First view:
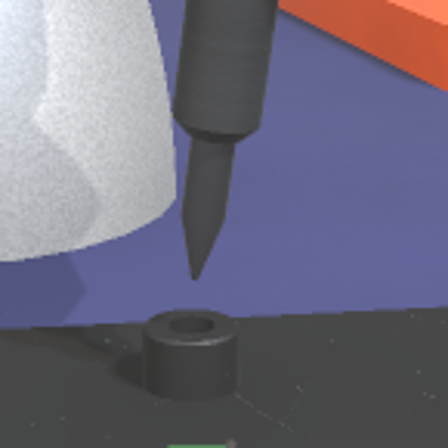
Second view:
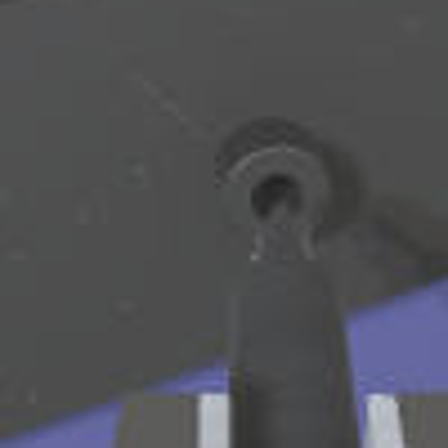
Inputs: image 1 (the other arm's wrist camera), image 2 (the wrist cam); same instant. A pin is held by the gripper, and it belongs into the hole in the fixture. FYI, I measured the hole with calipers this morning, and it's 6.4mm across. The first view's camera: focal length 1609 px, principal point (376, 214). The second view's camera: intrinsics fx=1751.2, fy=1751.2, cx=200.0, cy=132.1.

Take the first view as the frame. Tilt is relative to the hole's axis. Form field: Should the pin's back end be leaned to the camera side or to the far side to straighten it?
The back end should be leaned 1.8° to the far side.

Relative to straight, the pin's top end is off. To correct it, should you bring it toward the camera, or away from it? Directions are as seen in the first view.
away

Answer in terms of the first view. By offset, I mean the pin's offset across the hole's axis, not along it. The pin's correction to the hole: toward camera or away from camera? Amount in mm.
Away from camera, 3.0 mm.

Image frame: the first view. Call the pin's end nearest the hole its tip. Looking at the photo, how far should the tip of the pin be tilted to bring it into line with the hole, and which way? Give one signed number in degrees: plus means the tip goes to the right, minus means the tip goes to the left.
6.7°

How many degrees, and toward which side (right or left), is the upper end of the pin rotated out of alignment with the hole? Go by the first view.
6.7° to the right
